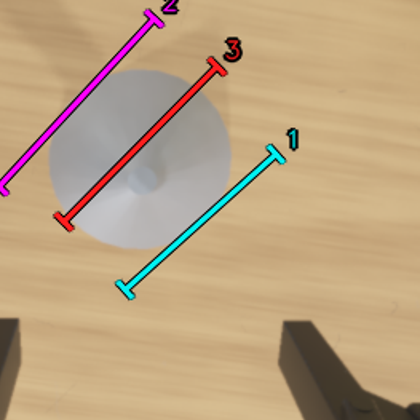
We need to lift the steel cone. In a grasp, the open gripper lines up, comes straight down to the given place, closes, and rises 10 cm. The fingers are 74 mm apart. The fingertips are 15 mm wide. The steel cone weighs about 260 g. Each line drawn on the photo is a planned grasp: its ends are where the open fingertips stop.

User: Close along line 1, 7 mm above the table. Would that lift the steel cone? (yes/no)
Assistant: no
